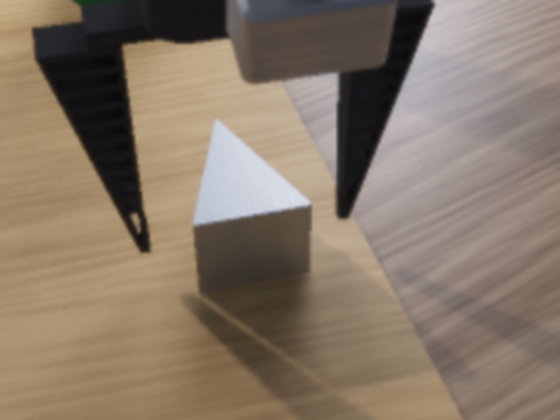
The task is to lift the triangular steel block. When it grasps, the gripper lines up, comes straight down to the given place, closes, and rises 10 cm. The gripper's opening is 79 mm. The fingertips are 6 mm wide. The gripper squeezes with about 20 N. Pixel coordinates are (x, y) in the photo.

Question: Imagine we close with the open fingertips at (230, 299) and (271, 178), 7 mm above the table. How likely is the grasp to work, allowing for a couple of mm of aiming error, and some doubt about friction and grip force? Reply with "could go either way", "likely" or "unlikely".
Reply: could go either way
